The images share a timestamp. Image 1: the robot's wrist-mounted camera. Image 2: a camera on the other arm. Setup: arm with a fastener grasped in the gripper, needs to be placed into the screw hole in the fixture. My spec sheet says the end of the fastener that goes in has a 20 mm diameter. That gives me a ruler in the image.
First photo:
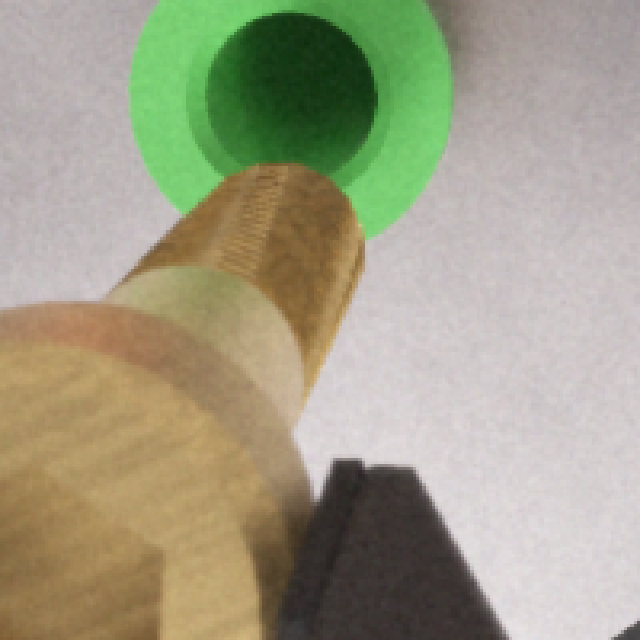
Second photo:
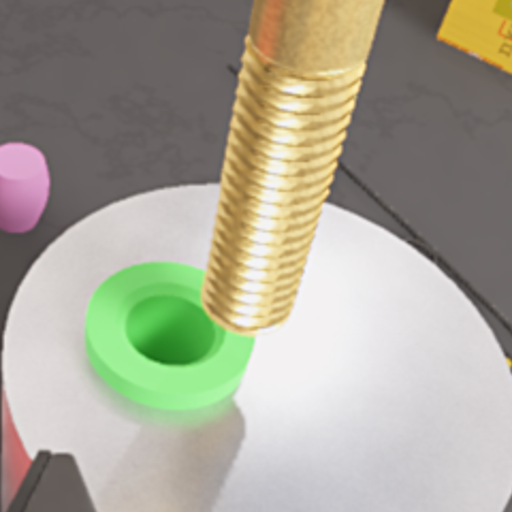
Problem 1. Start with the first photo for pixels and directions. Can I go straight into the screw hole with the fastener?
No. Tilt the fastener's rear end 3° down in the image, pivoting on its leading end. Move the fastener 0.9 mm left and 14.3 mm up in the image. Then slide it straight in.
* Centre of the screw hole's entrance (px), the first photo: [288, 100]
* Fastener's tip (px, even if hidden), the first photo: [279, 246]
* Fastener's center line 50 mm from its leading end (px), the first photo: [209, 348]
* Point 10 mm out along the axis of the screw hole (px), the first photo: [275, 115]
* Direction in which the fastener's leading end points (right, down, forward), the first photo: [0.07, -0.12, 0.99]
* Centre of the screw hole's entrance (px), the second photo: [171, 323]
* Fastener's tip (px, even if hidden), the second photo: [246, 303]
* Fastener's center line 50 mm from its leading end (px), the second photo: [293, 100]
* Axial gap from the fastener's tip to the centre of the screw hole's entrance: 13.4 mm
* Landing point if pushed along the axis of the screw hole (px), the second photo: [233, 342]
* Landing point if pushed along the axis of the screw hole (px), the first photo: [296, 220]
